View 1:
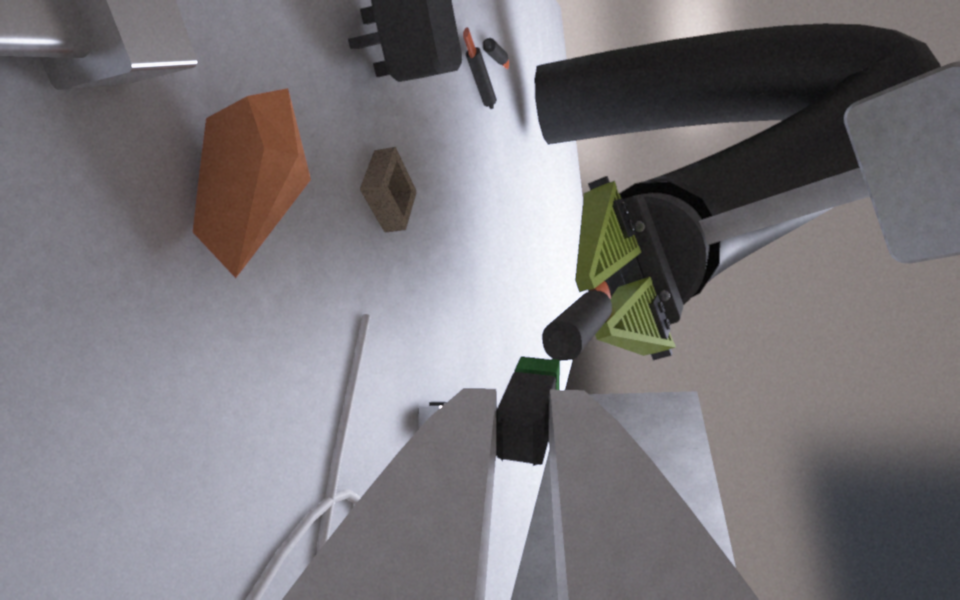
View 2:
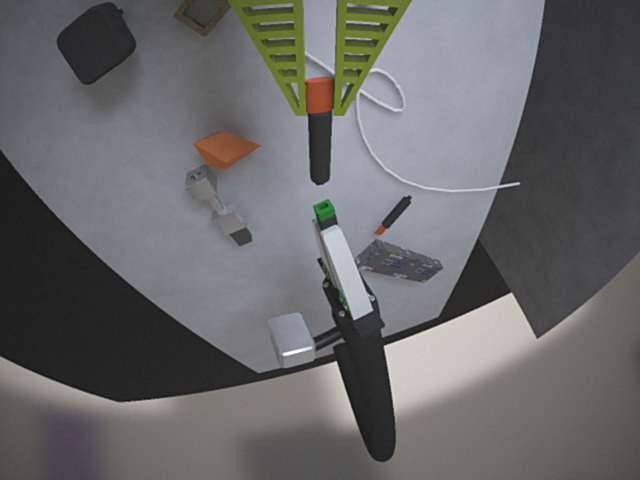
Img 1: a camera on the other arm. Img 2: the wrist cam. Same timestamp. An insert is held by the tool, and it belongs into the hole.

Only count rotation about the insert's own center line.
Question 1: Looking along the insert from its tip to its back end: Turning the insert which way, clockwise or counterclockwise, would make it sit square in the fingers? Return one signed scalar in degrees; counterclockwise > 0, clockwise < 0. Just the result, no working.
+14
